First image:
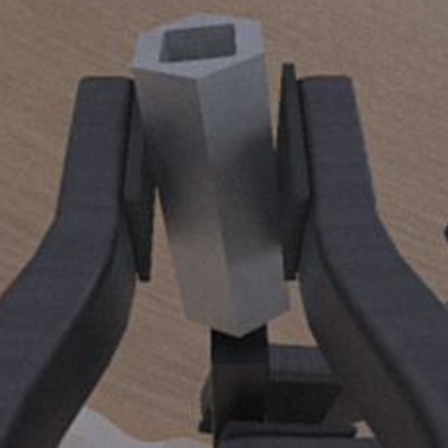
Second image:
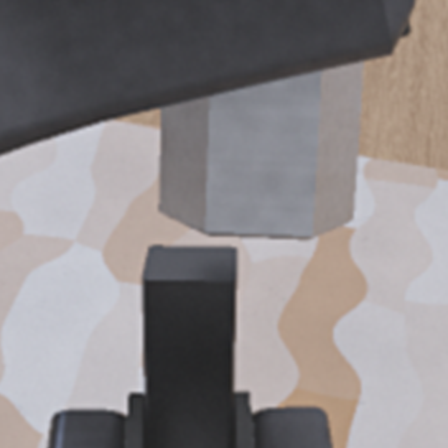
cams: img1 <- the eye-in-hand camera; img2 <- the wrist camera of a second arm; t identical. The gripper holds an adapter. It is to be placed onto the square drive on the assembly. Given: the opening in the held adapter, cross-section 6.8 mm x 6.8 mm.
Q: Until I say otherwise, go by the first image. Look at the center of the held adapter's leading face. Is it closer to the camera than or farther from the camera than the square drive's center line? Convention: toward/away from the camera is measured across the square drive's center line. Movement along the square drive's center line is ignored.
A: Farther
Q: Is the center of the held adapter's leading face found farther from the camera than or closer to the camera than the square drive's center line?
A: Farther
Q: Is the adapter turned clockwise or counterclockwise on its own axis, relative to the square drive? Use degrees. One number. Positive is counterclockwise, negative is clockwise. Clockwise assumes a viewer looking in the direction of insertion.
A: 0
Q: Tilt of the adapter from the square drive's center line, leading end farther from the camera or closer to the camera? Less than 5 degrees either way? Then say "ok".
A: ok
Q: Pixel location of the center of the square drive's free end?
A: (239, 342)
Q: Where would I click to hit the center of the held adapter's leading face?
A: (237, 295)
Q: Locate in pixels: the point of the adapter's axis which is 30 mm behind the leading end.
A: (201, 63)
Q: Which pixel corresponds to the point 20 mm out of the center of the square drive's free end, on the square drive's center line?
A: (242, 209)
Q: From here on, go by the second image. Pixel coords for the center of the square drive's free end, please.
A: (191, 262)
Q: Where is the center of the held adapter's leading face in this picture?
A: (256, 219)
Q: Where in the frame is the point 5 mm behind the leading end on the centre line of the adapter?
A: (259, 145)
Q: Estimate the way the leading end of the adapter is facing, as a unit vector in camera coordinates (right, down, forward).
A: [-0.03, 0.97, 0.26]
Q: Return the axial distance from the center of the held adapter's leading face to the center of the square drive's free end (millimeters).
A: 3.1 mm
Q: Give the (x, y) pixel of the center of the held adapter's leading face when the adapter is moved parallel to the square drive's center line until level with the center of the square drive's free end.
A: (254, 262)
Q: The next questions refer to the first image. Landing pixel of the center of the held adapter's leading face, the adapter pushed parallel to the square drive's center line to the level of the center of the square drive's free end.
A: (237, 313)
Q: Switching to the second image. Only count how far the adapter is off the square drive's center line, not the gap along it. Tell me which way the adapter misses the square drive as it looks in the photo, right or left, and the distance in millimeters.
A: Right, 4.4 millimeters
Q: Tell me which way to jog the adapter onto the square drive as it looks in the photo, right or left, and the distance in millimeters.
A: Left, 4.4 millimeters
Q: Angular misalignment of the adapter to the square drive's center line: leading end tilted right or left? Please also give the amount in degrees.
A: Left, 2 degrees
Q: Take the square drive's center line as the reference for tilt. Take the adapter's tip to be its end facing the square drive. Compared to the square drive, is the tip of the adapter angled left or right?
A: Left.
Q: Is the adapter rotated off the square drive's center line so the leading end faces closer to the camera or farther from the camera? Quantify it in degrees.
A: Closer, 7 degrees
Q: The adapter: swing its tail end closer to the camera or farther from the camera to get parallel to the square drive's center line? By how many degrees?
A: Closer, 7 degrees
